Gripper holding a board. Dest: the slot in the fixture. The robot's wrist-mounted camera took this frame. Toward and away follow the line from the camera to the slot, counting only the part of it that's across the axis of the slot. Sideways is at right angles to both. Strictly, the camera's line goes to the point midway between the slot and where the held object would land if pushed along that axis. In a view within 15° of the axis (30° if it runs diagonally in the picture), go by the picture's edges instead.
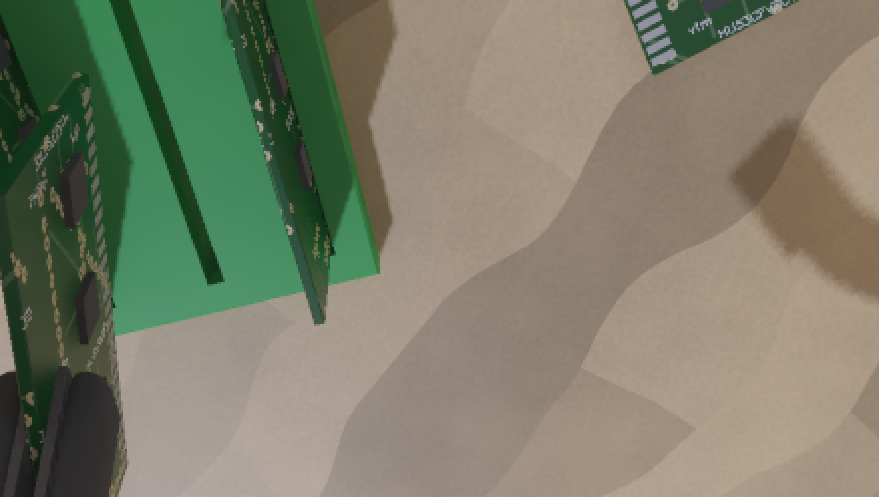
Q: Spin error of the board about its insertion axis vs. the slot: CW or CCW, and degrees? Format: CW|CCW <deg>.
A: CW 16.4
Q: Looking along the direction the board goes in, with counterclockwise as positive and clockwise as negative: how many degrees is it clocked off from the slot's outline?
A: -16.4°
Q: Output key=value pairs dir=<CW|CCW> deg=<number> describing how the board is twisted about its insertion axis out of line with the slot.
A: dir=CW deg=16.4
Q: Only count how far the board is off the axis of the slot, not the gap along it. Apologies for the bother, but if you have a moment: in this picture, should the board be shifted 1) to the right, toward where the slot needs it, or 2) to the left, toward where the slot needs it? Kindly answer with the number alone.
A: 2
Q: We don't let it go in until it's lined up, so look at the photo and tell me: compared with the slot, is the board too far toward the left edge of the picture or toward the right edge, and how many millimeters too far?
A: Toward the right edge, 3.0 mm
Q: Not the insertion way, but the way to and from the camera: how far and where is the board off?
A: 4.9 mm too far from the camera
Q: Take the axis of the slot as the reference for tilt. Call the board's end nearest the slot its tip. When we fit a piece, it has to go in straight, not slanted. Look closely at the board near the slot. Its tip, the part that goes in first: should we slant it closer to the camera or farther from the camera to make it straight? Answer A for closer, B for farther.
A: B
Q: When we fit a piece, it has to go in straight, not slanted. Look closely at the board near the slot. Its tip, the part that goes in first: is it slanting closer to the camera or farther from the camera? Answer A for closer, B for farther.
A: A
